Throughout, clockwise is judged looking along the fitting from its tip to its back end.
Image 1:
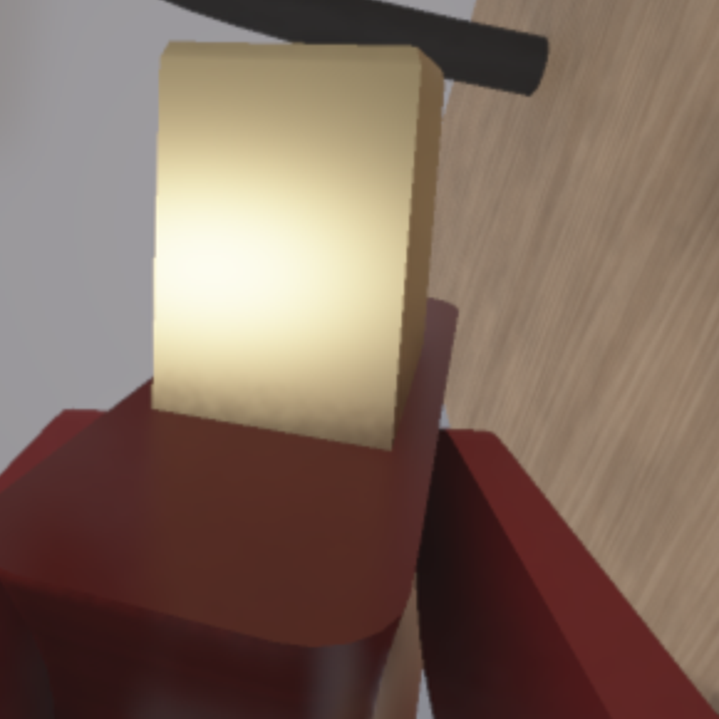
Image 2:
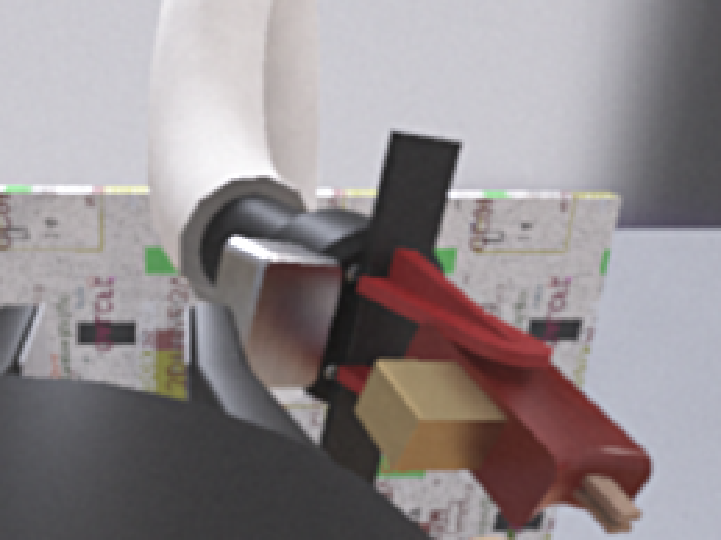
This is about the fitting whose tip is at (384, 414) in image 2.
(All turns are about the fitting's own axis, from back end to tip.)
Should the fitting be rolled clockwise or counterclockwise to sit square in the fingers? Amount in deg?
15° counterclockwise
